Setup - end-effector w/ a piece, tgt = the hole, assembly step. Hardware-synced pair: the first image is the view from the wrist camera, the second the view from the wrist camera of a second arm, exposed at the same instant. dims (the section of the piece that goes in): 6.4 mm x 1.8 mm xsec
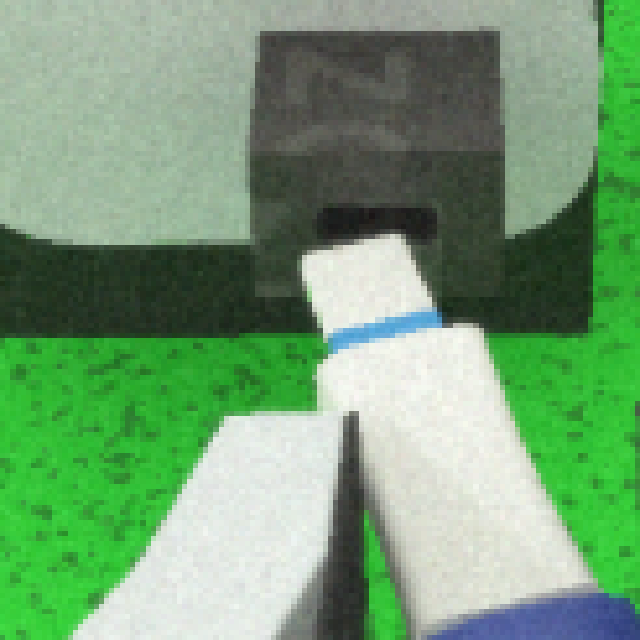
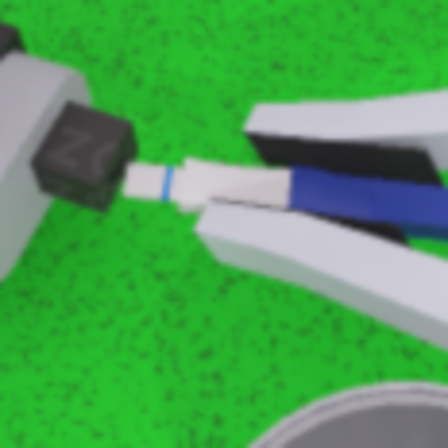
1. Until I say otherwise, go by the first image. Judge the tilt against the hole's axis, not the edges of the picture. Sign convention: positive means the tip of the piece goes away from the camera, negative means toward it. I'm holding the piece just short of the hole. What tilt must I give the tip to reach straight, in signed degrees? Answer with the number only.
4

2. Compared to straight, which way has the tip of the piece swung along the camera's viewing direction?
Toward the camera

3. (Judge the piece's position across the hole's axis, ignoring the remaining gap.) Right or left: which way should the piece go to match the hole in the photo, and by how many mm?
Right, 1.4 mm

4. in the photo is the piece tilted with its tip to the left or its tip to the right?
left
